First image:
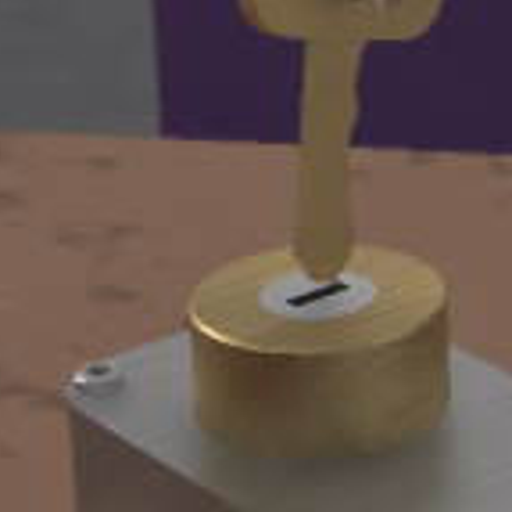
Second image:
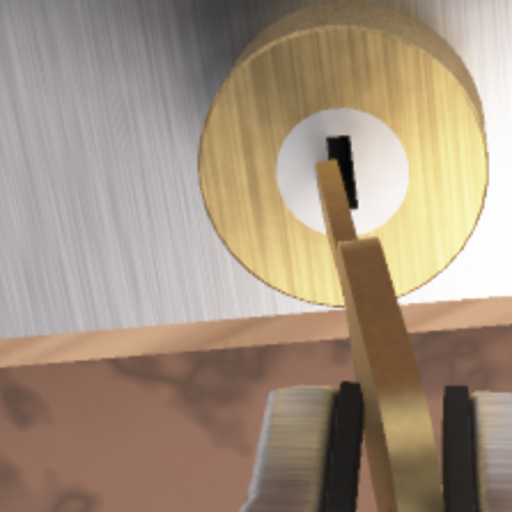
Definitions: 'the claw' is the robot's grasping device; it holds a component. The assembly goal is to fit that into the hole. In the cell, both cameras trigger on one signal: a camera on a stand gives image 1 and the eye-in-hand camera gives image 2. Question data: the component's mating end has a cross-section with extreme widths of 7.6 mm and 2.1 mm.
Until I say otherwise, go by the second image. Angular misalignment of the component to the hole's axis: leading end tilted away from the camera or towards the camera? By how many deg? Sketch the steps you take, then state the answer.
Leading end at (326, 178)
30 mm back along its center line: (372, 360)
If it were straight, that would be at (300, 288)
The difference has a component of 61.5 px away from the camera
At about 11.16 px/mm, that's 61.5 / 11.16 = 5.5 mm
Its tail end leans asin(5.5 / 30) = 11° that way, so its leading end points towards the camera
=> Towards, 11°
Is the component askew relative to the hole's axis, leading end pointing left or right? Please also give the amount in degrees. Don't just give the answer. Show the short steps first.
Leading end at (326, 178)
30 mm back along its center line: (372, 360)
If it were straight, that would be at (300, 288)
The difference has a component of 88.1 px right
At about 12.16 px/mm, that's 88.1 / 12.16 = 7.2 mm
Its tail end leans asin(7.2 / 30) = 14° that way, so its leading end points left
=> Left, 14°
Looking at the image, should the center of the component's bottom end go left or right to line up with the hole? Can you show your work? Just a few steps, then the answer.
Leading end at (326, 178), hole at (342, 173)
Gap along the axis ≈ 2.2 mm
Pushed straight in, it lands at (328, 171)
Its miss has a component of 14.4 px left
Scale that way ≈ 9.83 px/mm
Offset = 14.4 / 9.83 = 1.5 mm
=> Right
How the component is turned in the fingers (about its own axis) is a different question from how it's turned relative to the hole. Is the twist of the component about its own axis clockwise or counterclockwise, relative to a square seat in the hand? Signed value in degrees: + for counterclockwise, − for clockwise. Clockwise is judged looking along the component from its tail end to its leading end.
7
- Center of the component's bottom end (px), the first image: (322, 281)
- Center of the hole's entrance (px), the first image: (318, 294)
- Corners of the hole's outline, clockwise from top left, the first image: (284, 301), (339, 281), (352, 288), (296, 307)
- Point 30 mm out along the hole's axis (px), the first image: (307, 49)
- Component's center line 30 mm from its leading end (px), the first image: (340, 20)
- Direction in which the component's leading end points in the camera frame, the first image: [-0.07, 1.00, 0.00]
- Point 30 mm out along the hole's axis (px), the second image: (320, 280)
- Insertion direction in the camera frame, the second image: [0.05, -0.41, 0.91]
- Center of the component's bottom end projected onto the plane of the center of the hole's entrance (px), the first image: (323, 299)
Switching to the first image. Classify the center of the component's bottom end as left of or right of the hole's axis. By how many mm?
Right, 0.6 mm
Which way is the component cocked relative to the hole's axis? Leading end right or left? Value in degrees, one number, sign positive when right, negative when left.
-6
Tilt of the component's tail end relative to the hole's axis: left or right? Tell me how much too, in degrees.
Right, 6°
